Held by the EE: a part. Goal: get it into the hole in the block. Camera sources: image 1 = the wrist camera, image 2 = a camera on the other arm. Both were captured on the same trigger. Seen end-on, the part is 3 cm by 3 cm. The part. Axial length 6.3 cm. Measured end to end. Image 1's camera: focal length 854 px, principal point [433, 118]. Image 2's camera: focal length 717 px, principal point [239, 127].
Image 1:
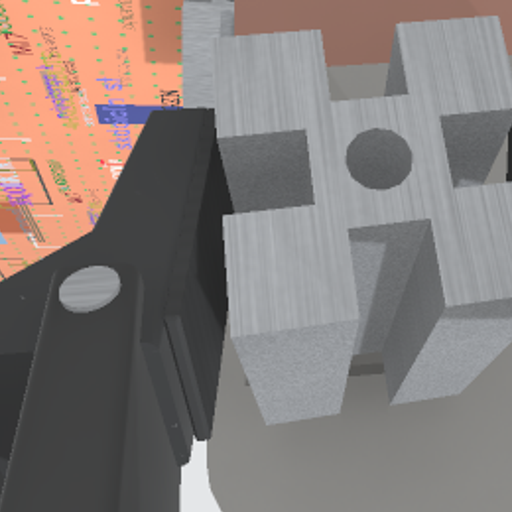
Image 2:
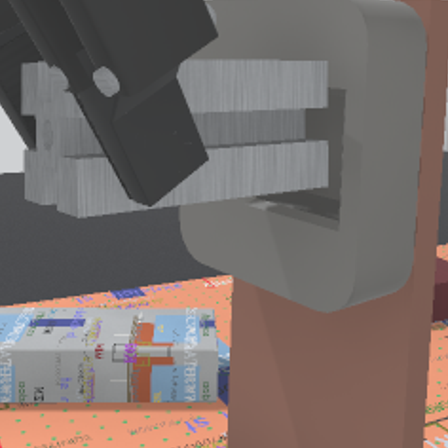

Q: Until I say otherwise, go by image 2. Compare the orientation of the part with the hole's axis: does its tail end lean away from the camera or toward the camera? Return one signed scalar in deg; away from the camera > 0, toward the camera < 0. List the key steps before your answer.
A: If it were straight, the part would be seen about 46° from end-on
It's seen about 51° from end-on
Its tail end leans 51 - 46 = 5° away from the camera, so its tip points toward the camera
Final answer: 5

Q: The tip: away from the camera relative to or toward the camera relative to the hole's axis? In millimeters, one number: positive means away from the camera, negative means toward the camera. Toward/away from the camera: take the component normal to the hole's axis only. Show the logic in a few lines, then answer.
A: Image 2: tip at [287, 122], hole at [291, 151]
Image 1: tip at [352, 313], hole at [349, 270]
Let g be the gap along the axis, d the offset away from image 2's camera, and s the offset downward in image 2
s ≈ -7.6 mm
In image 2 it looks 0.3 mm out along the axis: 0.71 g + 0.7 d + 0.02 s = 0.3
In image 1 it looks -0.9 mm across the axis (right is positive): 1.0 d - 0.04 s = -0.9
Solving: g = 1.8 mm, d = -1.2 mm
Final answer: -1.2

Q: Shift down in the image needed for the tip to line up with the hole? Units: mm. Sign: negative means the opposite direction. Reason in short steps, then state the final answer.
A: Tip at [287, 122], hole at [291, 151]
Gap along the axis ≈ 1.8 mm
Pushed straight in, it lands at [292, 121]
Its miss has a component of 29.7 px up in the image
Scale that way ≈ 3.89 px/mm
Offset = 29.7 / 3.89 = 7.6 mm
Final answer: 7.6

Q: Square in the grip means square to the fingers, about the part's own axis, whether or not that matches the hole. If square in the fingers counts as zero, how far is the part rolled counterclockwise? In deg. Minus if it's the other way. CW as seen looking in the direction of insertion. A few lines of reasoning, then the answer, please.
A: Across its tip, its midline runs from [287, 63] to [288, 180]
Square in the fingers, that would run from [289, 63] to [285, 179]
So it's rolled about 4° counterclockwise
Final answer: 4

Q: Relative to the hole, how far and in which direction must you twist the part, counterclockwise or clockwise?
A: Twist it 4° clockwise.

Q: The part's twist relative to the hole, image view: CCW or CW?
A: CCW

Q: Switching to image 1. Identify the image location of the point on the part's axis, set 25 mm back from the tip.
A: [359, 270]

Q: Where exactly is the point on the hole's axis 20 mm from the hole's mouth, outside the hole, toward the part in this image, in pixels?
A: [342, 233]

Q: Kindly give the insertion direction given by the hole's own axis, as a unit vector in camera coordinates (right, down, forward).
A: [-0.04, 0.43, 0.90]

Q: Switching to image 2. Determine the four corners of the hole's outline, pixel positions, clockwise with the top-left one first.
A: [254, 88], [339, 97], [333, 221], [250, 198]

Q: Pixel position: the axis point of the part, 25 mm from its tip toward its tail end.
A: [205, 126]

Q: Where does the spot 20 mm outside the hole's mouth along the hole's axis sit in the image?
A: [232, 157]

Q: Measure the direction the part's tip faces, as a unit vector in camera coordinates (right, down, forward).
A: [0.82, -0.05, 0.58]

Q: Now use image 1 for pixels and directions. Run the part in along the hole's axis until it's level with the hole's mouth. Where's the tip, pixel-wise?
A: [352, 316]
